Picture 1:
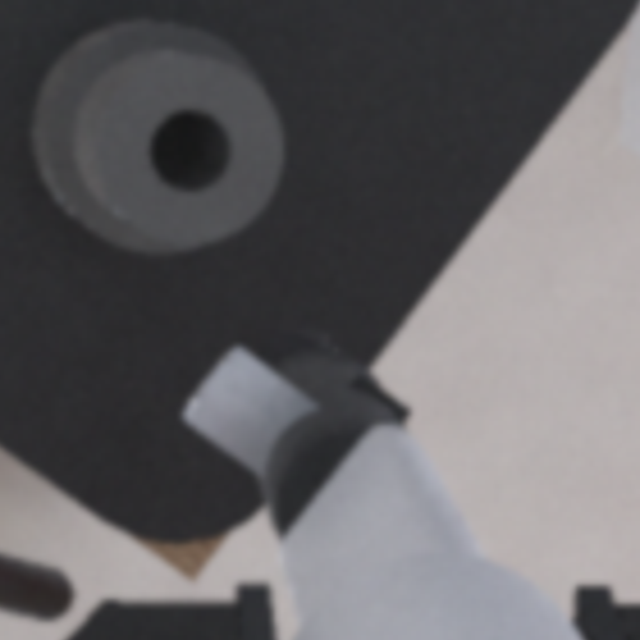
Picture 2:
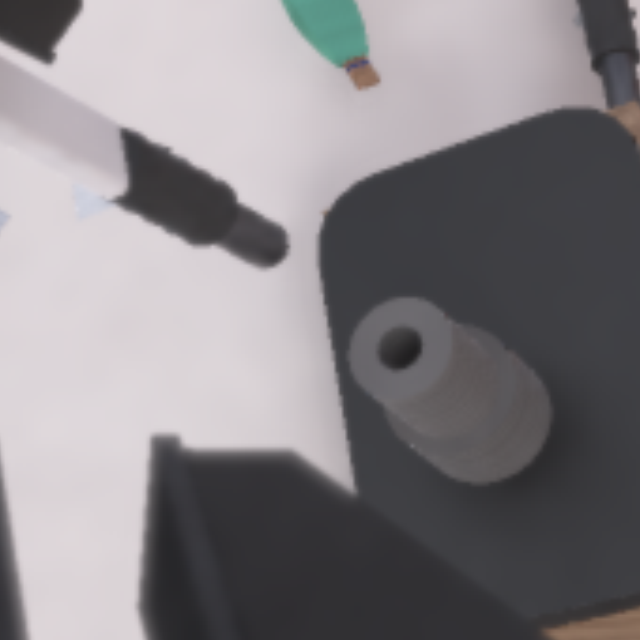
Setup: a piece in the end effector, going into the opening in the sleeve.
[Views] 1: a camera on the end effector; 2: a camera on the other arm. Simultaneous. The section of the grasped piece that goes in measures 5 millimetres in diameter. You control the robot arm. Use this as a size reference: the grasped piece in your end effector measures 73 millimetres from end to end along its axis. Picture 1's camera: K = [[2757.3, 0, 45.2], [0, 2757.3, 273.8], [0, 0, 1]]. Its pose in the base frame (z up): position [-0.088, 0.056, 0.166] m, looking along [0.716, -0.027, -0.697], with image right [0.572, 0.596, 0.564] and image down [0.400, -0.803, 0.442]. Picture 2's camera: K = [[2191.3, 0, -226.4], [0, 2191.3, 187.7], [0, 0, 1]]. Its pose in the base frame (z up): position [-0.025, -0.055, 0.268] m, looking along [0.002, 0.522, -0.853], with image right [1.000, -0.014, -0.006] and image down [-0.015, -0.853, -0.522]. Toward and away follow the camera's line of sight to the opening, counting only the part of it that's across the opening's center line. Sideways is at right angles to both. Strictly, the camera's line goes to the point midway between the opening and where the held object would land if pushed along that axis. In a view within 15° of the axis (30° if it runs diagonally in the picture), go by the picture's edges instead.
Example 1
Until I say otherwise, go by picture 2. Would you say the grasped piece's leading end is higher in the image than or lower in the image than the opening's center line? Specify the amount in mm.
0.6 mm lower
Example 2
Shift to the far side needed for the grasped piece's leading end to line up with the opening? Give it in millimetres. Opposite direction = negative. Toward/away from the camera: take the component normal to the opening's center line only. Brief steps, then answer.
Tip at (272, 249), opening at (399, 347)
Gap along the axis ≈ 44.1 mm
Pushed straight in, it lands at (448, 395)
Its miss has a component of 68.1 px to the near side
Scale that way ≈ 7.56 px/mm
Offset = 68.1 / 7.56 = 9.0 mm
Final answer: 9.0
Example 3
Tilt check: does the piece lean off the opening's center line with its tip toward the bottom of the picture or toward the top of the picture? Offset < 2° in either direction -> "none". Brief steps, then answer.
Tip at (272, 249)
30 mm back along its center line: (111, 160)
If it were straight, that would be at (123, 124)
The difference has a component of 35.0 px toward the bottom of the picture
At about 10.86 px/mm, that's 35.0 / 10.86 = 3.2 mm
Its rear end leans asin(3.2 / 30) = 6° that way, so its tip points toward the top of the picture
Final answer: Up
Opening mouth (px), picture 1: (190, 150)
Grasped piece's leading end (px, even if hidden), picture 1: (297, 370)
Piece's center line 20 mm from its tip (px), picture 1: (331, 453)
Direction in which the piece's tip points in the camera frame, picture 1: [0.01, -0.16, 0.99]
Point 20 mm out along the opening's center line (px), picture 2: (324, 284)
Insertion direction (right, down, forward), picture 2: [0.62, 0.40, 0.68]
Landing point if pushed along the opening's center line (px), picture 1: (177, 281)
